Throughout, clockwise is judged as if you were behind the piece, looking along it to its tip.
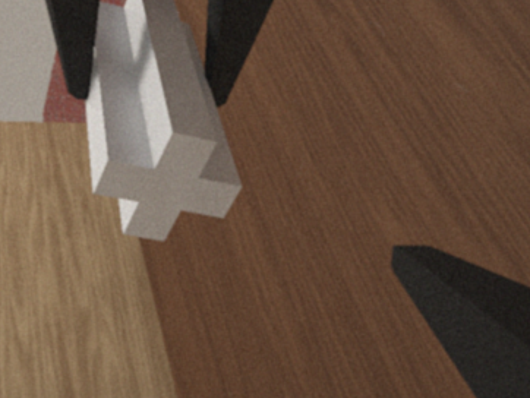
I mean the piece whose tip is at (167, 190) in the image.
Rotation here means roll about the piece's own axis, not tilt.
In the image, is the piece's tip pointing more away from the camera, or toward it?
Toward
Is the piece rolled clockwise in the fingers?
No
